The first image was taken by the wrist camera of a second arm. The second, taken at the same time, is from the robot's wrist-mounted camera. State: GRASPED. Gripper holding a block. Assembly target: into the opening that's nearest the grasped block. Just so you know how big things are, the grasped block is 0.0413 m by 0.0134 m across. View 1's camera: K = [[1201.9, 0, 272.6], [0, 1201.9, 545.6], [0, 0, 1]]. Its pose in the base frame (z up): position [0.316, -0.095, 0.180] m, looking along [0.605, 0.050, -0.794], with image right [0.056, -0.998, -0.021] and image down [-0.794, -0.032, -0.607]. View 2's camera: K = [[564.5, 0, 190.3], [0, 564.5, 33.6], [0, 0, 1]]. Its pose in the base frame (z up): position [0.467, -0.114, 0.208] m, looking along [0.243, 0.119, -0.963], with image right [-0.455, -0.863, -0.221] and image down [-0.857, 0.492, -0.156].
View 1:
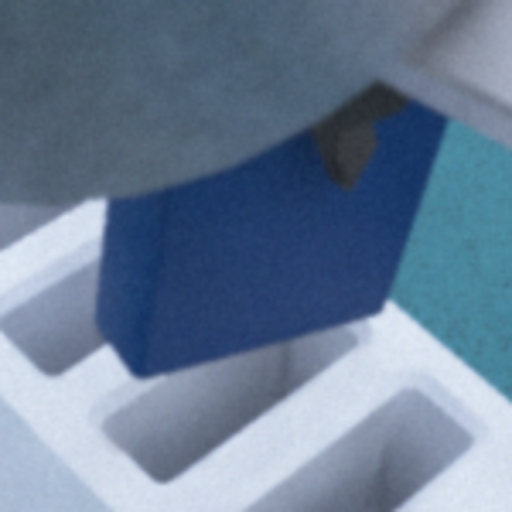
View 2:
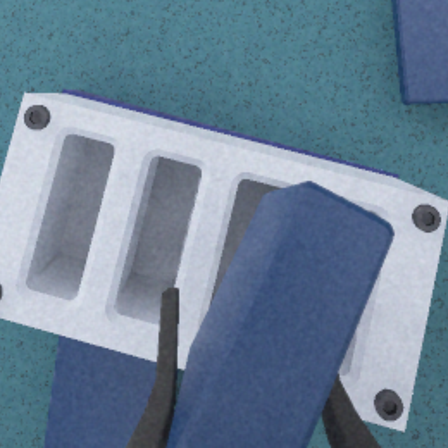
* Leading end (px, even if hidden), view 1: (243, 319)
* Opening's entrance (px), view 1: (236, 373)
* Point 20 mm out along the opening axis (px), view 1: (249, 283)
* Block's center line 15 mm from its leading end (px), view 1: (263, 231)
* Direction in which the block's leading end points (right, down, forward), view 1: [-0.19, 0.62, 0.76]
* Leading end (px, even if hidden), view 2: (252, 283)
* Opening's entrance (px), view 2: (248, 265)
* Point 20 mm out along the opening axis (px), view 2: (254, 291)
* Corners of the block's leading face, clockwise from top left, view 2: (267, 195), (310, 218), (236, 379), (192, 352)
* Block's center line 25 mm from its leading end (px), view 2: (259, 300)
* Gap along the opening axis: 13.0 mm
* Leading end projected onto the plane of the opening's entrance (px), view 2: (248, 267)
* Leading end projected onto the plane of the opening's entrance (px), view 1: (235, 376)
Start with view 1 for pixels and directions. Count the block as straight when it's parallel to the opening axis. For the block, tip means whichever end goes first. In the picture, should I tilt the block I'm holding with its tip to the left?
No
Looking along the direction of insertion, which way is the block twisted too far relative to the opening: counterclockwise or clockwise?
clockwise
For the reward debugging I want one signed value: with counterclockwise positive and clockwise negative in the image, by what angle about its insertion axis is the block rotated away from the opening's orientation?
-14°
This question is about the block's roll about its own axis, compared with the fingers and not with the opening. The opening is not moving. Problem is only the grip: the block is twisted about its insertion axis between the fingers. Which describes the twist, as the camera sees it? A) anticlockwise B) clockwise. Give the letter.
B
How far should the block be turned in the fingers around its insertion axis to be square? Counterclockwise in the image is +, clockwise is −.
28°
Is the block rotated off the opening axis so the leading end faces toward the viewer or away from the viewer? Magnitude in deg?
10° toward
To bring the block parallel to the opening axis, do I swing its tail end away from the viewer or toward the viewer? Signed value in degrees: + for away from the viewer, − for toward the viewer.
-10
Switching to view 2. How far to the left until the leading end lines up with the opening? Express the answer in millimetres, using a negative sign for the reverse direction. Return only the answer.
0.1
